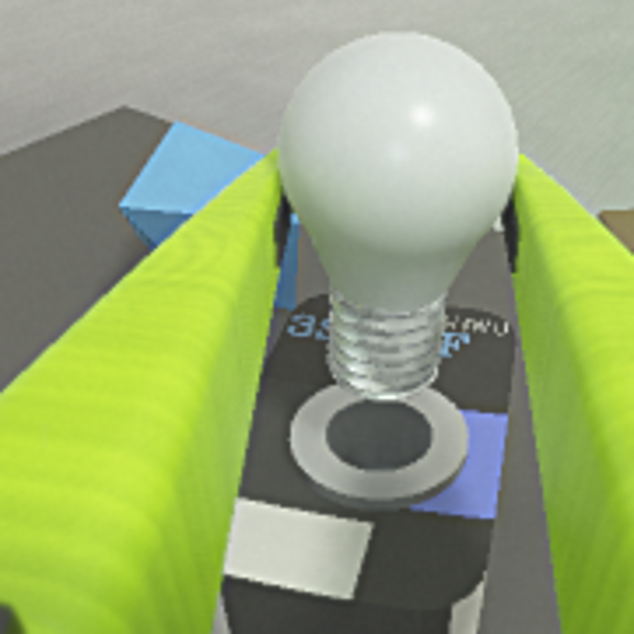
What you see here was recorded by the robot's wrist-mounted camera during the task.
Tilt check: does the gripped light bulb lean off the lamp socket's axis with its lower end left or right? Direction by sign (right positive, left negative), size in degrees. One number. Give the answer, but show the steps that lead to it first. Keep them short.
Lower end at (383, 367)
50 mm back along its center line: (404, 52)
If it were straight, that would be at (387, 51)
The difference has a component of 17.3 px right
At about 8.05 px/mm, that's 17.3 / 8.05 = 2.1 mm
Its top leans asin(2.1 / 50) = 2° that way, so its lower end points left
So: -2
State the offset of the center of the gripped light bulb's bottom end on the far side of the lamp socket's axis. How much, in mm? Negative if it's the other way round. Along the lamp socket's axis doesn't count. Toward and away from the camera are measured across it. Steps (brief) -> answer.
Lower end at (383, 367), lamp socket at (379, 433)
Gap along the axis ≈ 16.3 mm
Pushed straight in, it lands at (382, 442)
Its miss has a component of 8.9 px towards the camera
Scale that way ≈ 4.2 px/mm
Offset = 8.9 / 4.2 = 2.1 mm
So: -2.1
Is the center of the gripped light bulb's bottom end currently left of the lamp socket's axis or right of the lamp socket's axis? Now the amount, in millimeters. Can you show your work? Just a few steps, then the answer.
Lower end at (383, 367), lamp socket at (379, 433)
Gap along the axis ≈ 16.3 mm
Pushed straight in, it lands at (382, 442)
Its miss has a component of 3.1 px right
Scale that way ≈ 6.15 px/mm
Offset = 3.1 / 6.15 = 0.5 mm
So: right, 0.5 mm
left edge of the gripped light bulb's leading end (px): (332, 365)
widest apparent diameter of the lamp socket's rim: 107 px
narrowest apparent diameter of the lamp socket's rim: 73 px
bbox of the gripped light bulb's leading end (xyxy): [332, 337, 434, 401]
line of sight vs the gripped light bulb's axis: 50 degrees
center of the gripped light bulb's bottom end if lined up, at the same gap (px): (379, 358)
